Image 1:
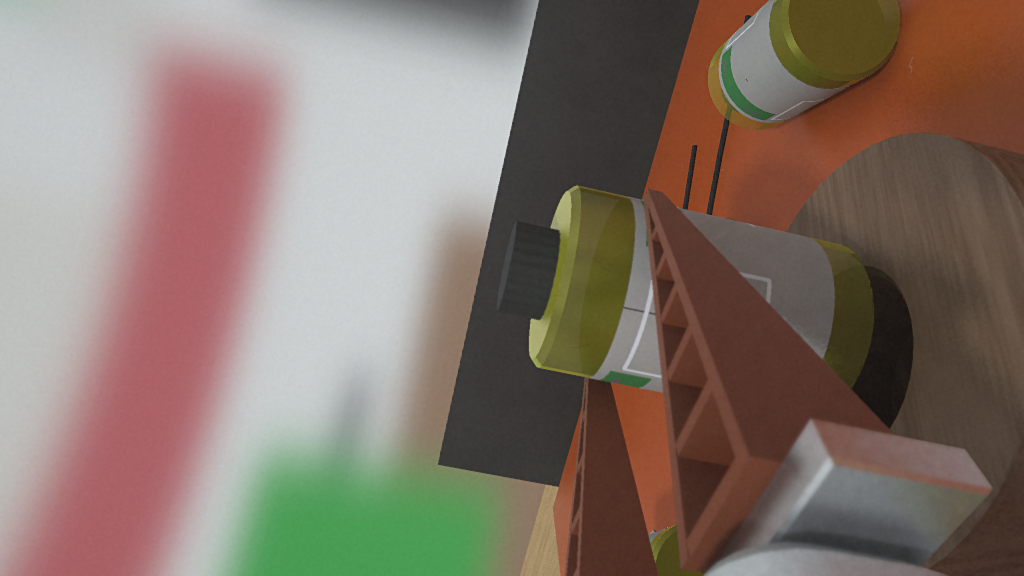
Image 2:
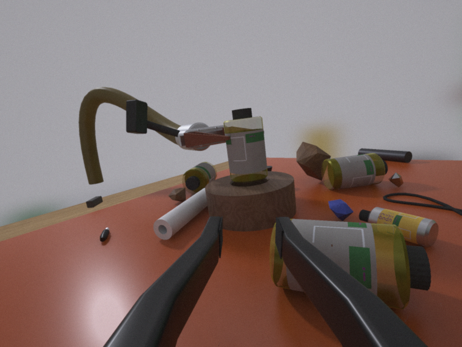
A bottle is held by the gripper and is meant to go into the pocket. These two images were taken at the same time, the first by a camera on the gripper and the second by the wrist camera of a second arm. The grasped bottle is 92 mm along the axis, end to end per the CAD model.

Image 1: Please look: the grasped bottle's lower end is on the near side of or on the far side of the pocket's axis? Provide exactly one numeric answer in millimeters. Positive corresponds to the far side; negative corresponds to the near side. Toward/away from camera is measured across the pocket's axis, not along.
3.4
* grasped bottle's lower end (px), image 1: (819, 332)
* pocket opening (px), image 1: (841, 362)
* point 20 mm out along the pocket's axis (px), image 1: (775, 349)
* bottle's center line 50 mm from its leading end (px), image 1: (652, 297)
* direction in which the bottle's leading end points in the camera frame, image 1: [0.98, 0.20, 0.08]
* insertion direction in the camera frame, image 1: [0.98, 0.20, 0.08]
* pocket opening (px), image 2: (249, 180)
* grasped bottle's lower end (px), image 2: (249, 177)
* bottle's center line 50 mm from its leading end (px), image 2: (245, 141)
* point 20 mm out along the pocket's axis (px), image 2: (247, 167)
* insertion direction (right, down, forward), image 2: [0.13, 0.97, 0.21]
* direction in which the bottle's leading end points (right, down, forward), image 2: [0.13, 0.97, 0.21]
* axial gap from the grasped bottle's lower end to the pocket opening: 6.2 mm
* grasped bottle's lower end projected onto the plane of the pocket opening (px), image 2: (249, 182)
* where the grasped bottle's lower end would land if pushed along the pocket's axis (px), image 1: (839, 336)
